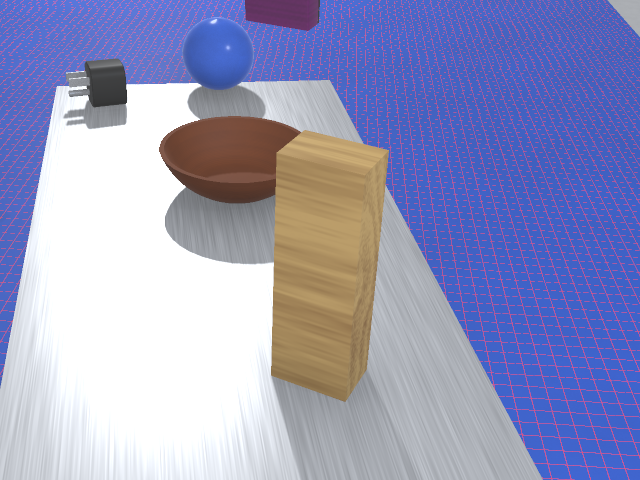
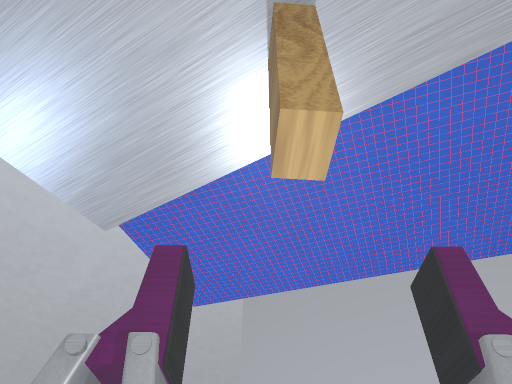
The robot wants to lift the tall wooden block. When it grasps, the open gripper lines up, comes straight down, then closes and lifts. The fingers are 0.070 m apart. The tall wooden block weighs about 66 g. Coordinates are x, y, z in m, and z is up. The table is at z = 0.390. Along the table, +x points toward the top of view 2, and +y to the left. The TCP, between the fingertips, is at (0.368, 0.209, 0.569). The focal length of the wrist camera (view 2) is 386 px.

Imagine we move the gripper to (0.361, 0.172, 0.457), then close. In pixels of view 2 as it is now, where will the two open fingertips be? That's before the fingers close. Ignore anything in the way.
(289, 93) and (424, 93)

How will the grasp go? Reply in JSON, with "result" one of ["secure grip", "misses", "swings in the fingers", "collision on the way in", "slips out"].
{"result": "collision on the way in"}

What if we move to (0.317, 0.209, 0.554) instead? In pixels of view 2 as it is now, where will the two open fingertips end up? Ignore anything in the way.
(209, 303) and (374, 304)

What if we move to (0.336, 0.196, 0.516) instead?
(240, 208) and (393, 209)

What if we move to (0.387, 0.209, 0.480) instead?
(211, 68) and (374, 68)

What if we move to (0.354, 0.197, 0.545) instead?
(234, 234) and (421, 235)
